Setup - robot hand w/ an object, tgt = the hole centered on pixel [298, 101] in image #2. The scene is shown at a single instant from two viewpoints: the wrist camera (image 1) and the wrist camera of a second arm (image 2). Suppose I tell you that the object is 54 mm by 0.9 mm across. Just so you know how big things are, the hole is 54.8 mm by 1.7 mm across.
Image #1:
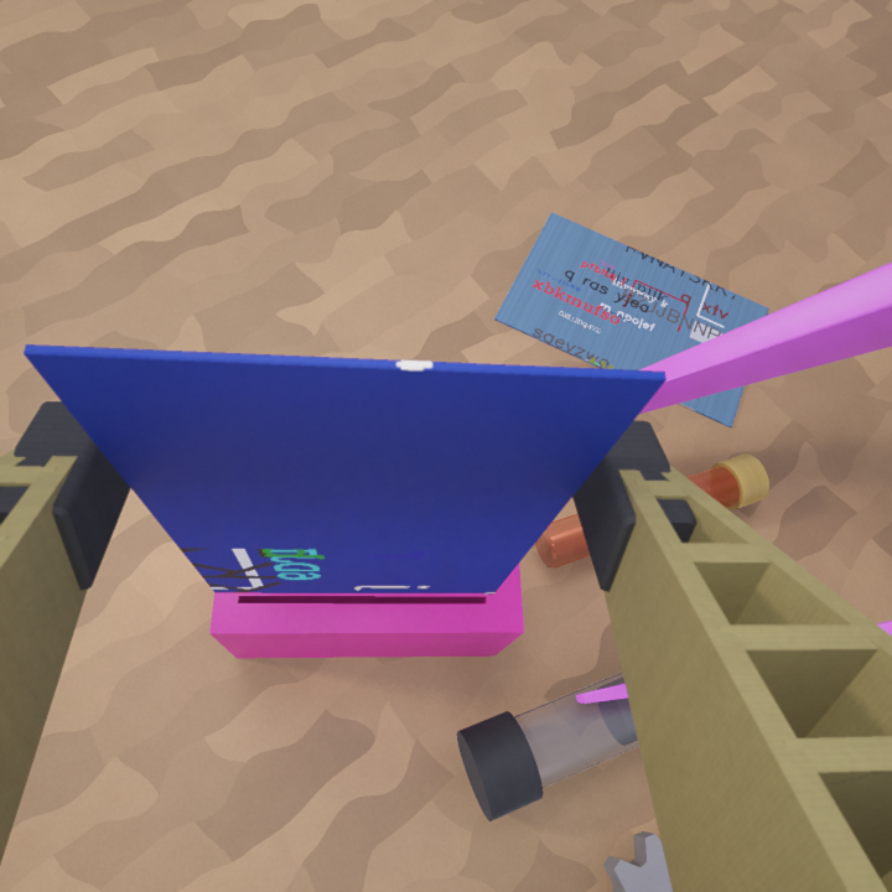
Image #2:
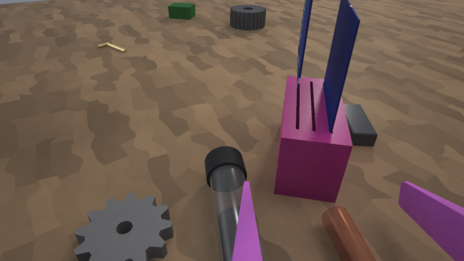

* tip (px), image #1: (358, 591)
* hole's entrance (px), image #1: (364, 599)
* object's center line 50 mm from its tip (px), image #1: (359, 504)
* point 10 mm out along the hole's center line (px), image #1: (365, 589)
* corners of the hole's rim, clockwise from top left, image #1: (241, 595), (482, 596), (483, 603), (241, 603)
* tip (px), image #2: (298, 66)
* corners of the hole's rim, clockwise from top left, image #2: (297, 80), (299, 80), (299, 128), (295, 128)
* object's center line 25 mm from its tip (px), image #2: (305, 16)
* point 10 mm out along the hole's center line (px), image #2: (300, 85)
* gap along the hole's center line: 19.7 mm
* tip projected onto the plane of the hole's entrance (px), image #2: (293, 99)
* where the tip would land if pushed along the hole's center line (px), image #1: (357, 611)
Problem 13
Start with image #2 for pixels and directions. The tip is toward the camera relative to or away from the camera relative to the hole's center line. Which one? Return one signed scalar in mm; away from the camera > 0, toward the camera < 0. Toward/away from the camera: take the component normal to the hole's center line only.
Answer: 1.3
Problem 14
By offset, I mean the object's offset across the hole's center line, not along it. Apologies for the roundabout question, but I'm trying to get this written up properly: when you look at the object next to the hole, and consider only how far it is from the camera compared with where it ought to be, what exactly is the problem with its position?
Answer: It's too far from the camera
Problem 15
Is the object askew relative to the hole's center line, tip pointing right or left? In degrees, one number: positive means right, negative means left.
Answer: 0.0
